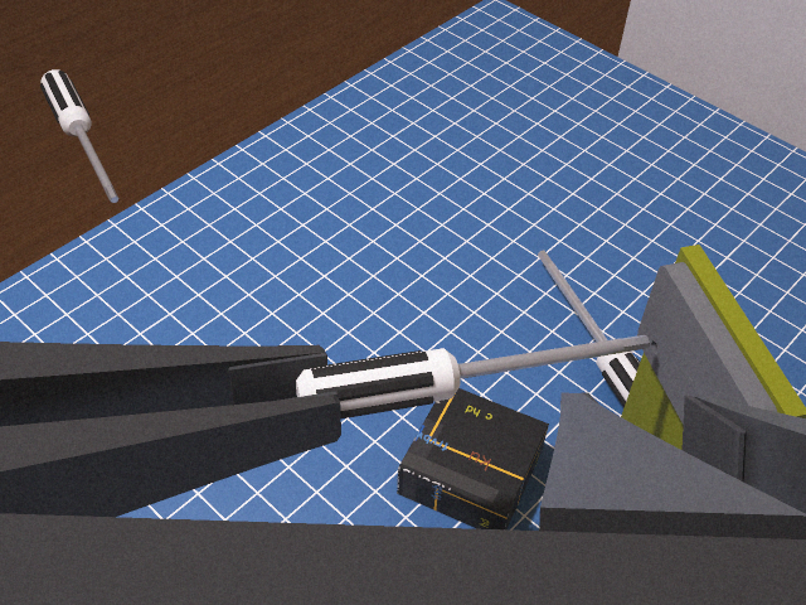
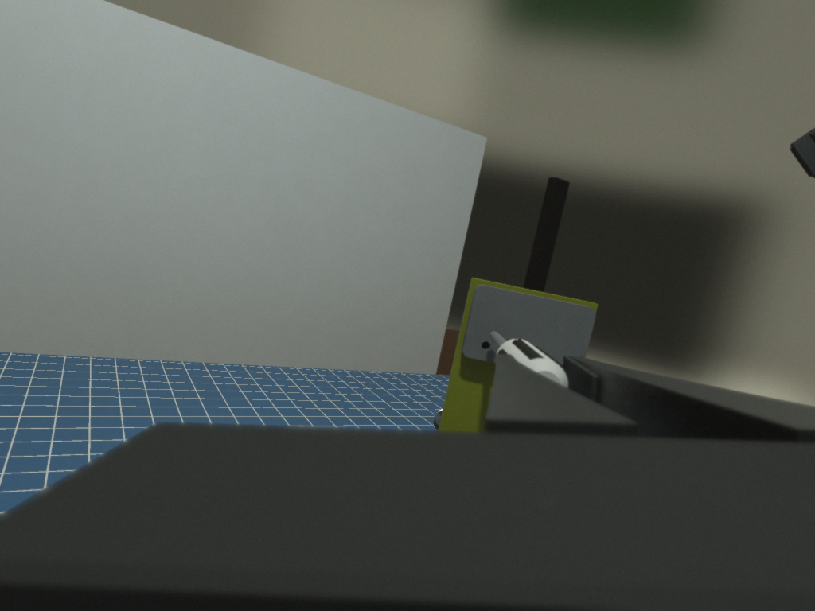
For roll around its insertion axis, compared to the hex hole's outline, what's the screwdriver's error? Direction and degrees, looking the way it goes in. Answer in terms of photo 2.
Counterclockwise 10°
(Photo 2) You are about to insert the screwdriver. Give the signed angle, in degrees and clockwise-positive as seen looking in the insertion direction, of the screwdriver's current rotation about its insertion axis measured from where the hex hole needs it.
-10°
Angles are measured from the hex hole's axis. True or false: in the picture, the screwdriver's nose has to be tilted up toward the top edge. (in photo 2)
True
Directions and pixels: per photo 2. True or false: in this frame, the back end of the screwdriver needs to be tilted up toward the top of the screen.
False
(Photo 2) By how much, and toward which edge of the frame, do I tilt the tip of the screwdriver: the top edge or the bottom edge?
2° toward the top edge
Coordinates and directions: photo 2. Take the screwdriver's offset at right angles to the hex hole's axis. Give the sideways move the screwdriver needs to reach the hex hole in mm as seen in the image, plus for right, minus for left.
-3.5 mm
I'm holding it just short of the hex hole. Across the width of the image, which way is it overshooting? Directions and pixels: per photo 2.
To the right.
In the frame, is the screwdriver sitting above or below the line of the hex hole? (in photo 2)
Above
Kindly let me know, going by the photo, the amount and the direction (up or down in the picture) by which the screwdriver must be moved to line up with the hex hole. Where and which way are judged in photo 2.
Down, 7.0 mm
